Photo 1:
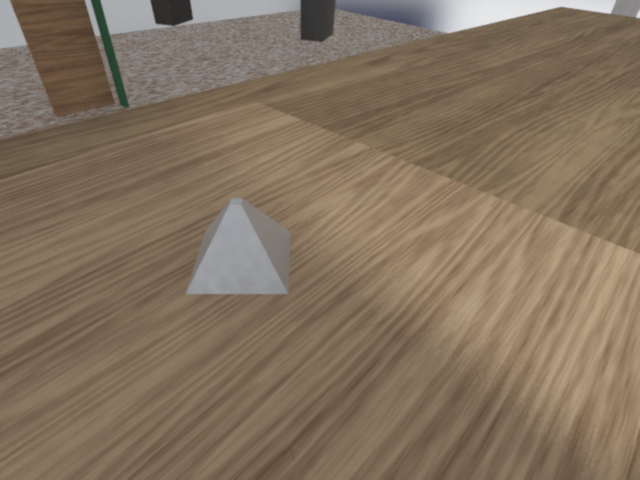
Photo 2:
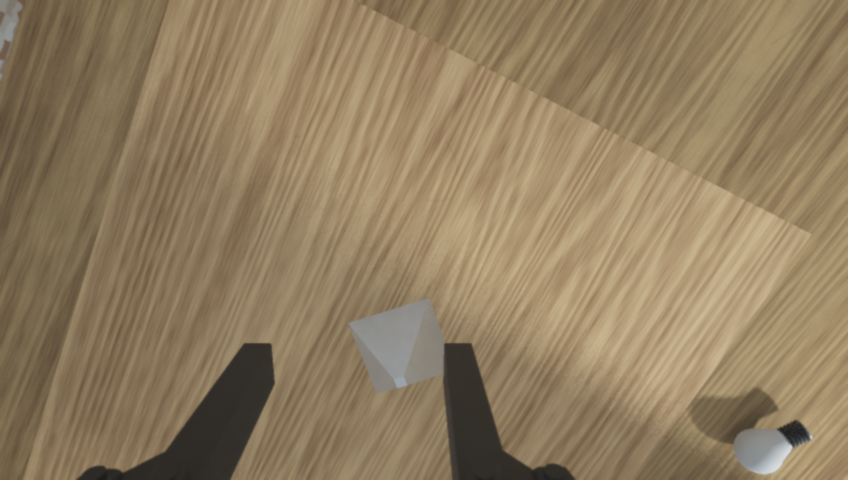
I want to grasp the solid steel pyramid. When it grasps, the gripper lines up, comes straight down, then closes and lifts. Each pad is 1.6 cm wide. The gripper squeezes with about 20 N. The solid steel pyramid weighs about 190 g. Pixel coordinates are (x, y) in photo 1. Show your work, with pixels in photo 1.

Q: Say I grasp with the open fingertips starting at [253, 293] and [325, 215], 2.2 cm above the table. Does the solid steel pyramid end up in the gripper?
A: Way in: clear.
Between the pads: nothing. They close 1.0 cm to the side of it.
Answer: No
